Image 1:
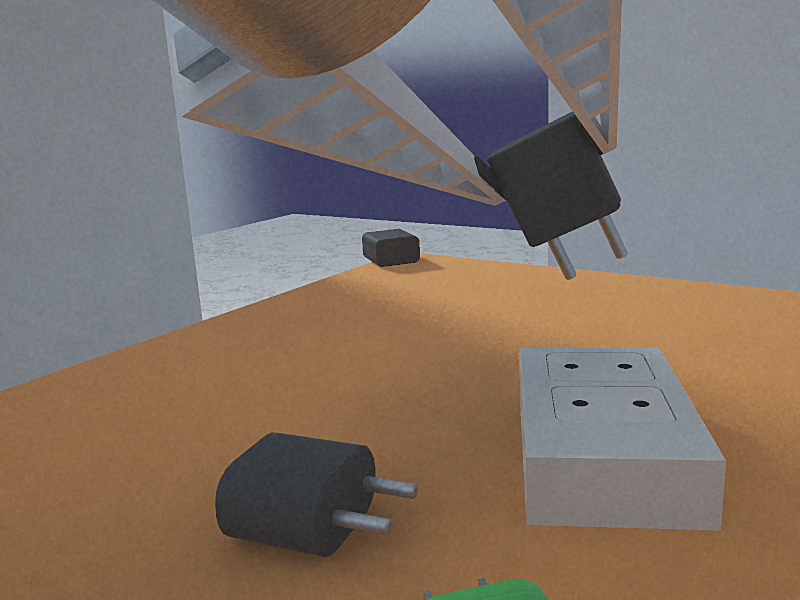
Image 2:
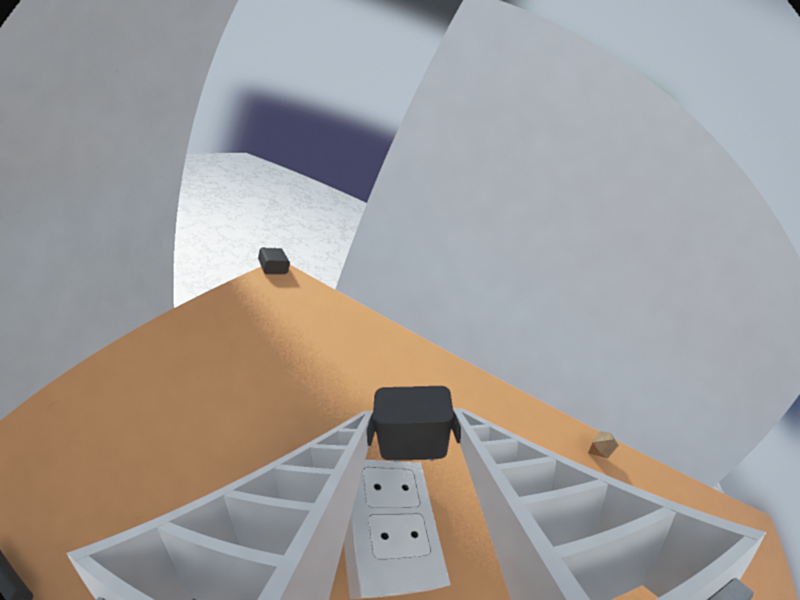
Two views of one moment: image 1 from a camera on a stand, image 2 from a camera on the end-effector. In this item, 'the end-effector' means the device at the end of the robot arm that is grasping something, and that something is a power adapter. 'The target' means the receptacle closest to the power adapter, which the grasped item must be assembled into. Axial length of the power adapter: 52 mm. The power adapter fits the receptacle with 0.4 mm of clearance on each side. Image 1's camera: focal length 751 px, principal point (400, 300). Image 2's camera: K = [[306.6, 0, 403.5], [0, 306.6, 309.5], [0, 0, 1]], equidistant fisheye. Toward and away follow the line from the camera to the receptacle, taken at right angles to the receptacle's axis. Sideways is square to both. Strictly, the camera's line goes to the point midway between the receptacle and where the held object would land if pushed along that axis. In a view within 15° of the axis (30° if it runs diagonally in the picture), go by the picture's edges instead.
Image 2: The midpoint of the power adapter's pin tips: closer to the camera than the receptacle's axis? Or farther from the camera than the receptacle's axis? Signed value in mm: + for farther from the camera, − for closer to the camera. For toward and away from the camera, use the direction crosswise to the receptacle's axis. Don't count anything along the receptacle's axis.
0

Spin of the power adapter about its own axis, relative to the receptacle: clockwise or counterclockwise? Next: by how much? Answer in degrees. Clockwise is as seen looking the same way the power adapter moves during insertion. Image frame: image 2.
9° clockwise

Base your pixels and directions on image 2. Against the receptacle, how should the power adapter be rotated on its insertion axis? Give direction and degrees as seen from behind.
Anticlockwise 9°

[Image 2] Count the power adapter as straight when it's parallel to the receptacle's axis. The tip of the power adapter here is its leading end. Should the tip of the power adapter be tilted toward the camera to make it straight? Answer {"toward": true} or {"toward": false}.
{"toward": true}

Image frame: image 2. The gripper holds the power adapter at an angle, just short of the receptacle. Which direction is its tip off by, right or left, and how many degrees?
Right, 18 degrees

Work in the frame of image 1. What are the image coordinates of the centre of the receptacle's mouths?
(598, 366)

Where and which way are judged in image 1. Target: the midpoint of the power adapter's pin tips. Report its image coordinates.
(596, 267)

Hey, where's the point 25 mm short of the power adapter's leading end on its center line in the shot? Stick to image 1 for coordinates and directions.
(566, 204)

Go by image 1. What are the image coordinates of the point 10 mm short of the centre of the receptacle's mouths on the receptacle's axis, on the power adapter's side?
(598, 340)

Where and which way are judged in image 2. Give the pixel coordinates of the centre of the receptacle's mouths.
(391, 487)

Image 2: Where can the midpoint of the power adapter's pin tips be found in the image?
(413, 459)

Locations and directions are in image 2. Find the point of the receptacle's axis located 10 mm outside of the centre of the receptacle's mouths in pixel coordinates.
(397, 481)

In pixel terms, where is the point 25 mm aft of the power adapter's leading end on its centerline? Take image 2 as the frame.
(413, 436)

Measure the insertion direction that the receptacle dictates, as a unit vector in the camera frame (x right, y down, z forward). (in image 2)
[-0.39, 0.79, 0.47]

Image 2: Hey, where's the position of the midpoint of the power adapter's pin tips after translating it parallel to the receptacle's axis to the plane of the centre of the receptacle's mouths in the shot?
(389, 485)

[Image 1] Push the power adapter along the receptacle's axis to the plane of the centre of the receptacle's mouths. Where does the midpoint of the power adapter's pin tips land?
(594, 364)
